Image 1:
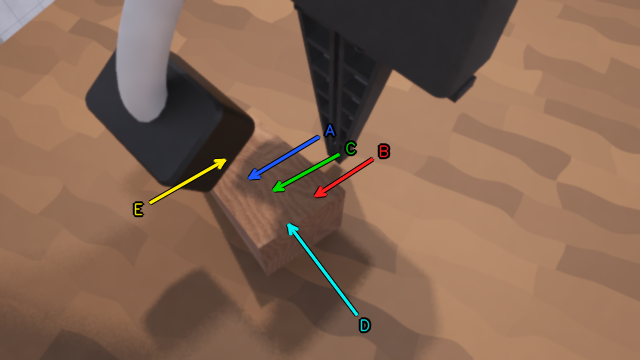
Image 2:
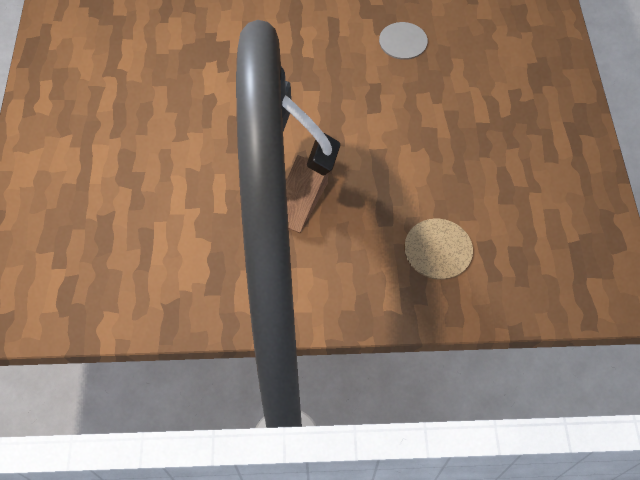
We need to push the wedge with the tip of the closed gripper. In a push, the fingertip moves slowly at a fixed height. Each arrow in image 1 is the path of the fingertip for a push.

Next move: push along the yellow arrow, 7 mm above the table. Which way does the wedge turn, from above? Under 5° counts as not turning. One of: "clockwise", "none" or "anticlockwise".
clockwise
